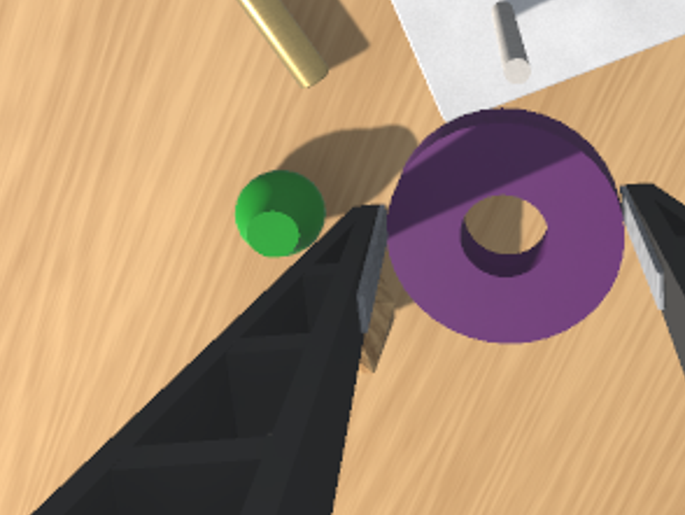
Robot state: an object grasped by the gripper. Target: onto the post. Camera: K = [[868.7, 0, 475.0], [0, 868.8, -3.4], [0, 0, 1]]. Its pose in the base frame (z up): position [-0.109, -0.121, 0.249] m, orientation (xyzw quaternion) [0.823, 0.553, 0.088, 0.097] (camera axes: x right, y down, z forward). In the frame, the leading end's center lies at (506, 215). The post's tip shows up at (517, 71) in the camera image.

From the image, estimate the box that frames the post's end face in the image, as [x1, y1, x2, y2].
[503, 58, 531, 84]
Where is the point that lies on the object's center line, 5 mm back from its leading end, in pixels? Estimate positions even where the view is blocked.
(505, 228)
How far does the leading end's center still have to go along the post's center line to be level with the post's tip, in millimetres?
40.0 mm
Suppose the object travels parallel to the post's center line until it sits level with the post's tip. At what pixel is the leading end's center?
(493, 125)
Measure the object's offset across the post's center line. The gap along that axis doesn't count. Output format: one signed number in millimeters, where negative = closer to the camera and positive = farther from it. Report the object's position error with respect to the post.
11.5
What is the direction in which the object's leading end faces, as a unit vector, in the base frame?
[0.10, 0.09, -0.99]
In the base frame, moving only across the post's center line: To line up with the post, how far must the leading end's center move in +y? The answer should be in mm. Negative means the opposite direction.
9.5
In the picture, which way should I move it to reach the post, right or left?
right
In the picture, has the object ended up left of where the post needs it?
Yes
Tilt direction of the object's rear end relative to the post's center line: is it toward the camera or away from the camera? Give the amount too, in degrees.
4.4° toward
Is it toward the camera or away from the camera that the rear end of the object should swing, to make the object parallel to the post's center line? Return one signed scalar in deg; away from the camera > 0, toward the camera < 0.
4.4
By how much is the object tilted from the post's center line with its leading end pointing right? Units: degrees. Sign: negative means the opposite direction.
6.3
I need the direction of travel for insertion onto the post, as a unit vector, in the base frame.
[0.00, 0.00, -1.00]
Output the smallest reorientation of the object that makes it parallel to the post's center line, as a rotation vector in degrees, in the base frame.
[-5, 5, 0]
